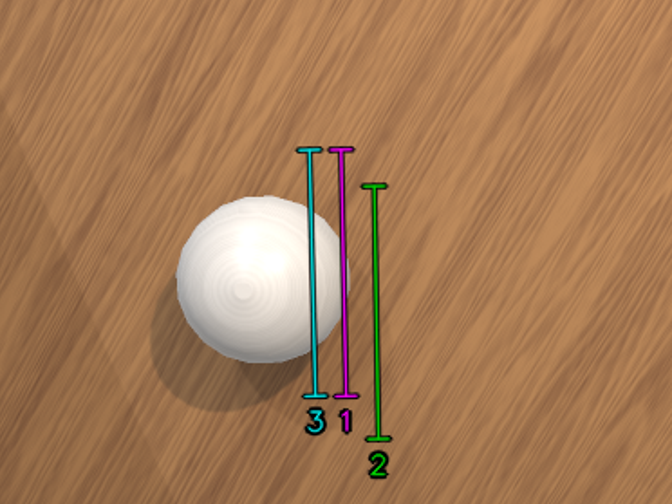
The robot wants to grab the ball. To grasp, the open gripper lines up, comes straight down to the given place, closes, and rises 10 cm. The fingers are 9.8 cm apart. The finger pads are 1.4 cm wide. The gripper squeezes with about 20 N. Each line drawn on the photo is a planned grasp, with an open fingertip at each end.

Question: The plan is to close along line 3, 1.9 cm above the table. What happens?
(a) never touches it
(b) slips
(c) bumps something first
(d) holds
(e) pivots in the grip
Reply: d
